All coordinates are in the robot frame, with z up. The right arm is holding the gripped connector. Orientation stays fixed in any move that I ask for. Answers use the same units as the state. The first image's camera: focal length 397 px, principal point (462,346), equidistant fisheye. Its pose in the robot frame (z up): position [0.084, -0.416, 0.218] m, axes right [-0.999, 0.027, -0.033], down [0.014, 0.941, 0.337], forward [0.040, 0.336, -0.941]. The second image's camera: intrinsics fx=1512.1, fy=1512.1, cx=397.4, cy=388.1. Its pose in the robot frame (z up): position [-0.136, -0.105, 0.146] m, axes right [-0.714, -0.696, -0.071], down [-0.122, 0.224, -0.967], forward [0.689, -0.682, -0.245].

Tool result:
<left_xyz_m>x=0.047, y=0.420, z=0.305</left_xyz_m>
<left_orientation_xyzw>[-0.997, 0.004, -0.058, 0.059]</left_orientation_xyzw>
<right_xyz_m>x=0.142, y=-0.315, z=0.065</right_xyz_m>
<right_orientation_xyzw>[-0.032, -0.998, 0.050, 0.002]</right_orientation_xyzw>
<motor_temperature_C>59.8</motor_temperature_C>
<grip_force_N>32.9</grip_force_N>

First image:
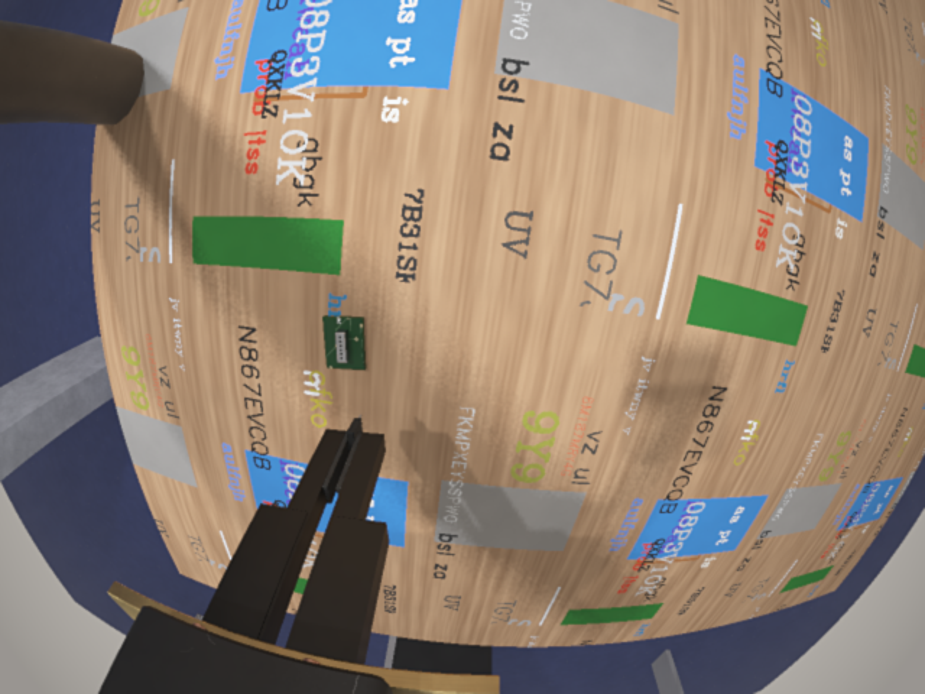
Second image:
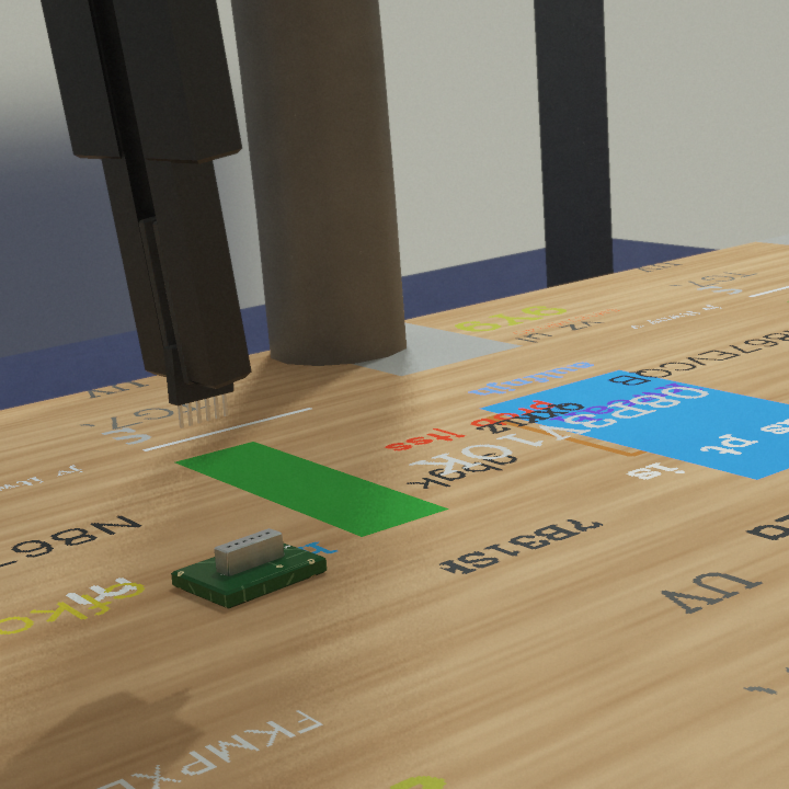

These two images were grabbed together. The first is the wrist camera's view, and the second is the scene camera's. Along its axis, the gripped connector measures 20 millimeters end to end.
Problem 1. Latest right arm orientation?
[-0.032, -0.998, 0.050, 0.002]

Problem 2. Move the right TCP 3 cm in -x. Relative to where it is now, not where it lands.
x=-0.030, y=0.000, z=0.000
